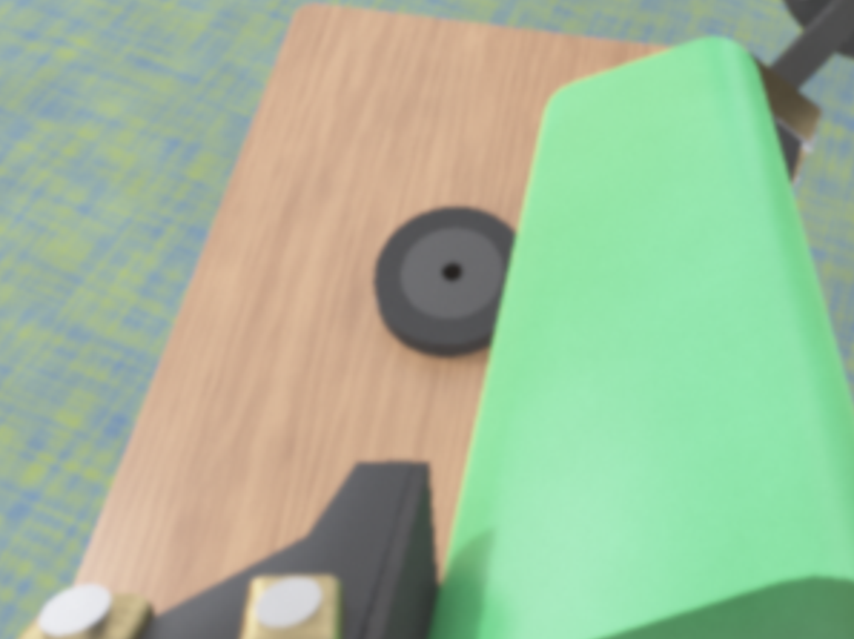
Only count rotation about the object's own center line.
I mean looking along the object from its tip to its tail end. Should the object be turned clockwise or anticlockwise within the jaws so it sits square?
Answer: anticlockwise

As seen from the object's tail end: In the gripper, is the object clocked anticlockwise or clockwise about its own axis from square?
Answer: anticlockwise

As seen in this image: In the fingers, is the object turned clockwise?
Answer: no
